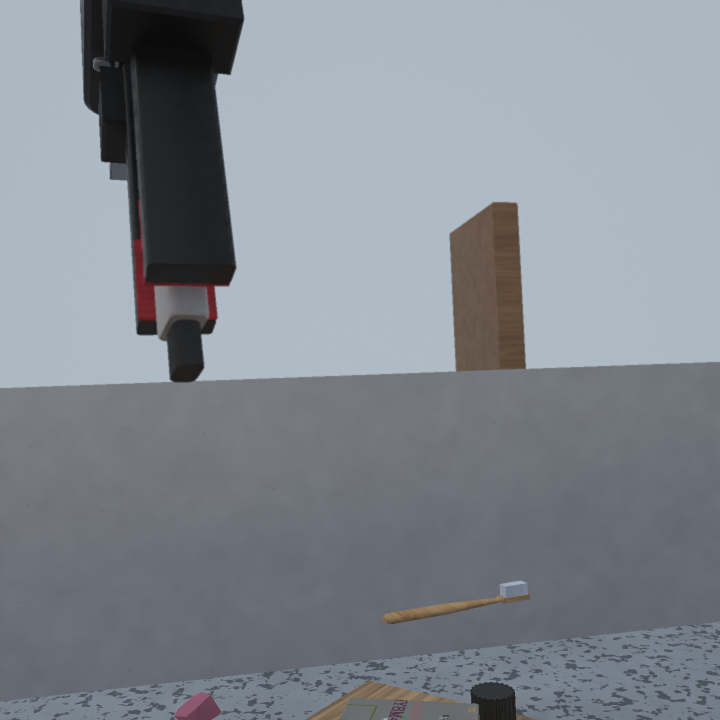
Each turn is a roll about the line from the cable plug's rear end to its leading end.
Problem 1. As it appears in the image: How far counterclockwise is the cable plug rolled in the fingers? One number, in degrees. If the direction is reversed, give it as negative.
-6
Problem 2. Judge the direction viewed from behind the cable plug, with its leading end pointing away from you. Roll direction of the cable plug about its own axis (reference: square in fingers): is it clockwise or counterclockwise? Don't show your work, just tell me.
Counterclockwise
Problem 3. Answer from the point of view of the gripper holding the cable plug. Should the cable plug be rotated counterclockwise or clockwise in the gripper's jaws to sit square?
Clockwise
